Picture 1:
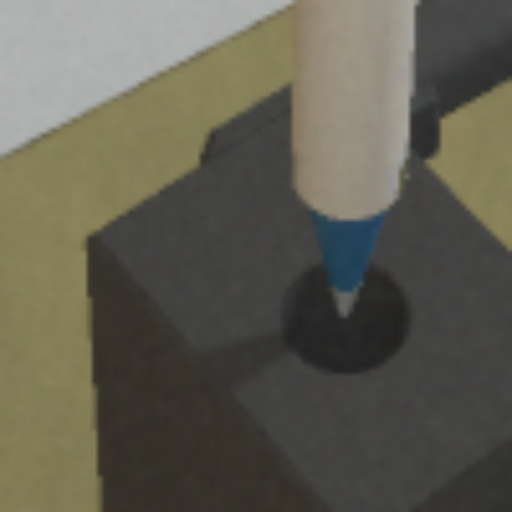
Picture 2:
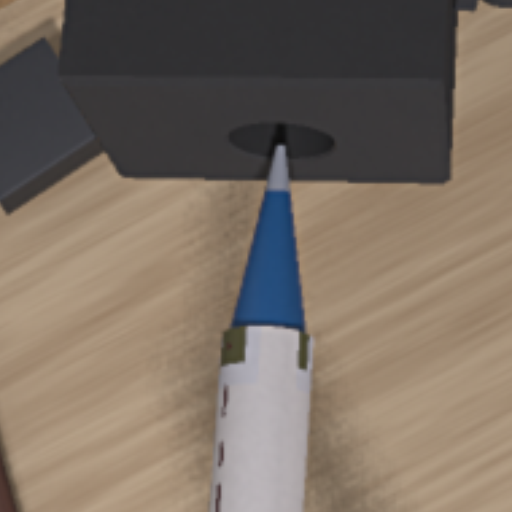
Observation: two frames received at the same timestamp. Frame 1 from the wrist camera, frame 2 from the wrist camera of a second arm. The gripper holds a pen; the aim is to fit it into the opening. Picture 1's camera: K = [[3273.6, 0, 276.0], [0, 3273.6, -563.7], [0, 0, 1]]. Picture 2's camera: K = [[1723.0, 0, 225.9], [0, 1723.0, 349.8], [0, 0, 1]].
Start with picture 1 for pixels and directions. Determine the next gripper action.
It's lined up and straight, so slide it straight in.
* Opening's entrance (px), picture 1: (343, 314)
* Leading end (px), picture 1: (343, 311)
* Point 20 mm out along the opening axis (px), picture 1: (349, 143)
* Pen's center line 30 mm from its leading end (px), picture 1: (353, 46)
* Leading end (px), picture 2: (280, 147)
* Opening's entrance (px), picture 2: (281, 143)
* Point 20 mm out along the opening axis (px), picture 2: (265, 373)
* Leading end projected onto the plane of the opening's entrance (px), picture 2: (281, 143)
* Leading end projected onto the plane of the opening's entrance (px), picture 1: (343, 314)
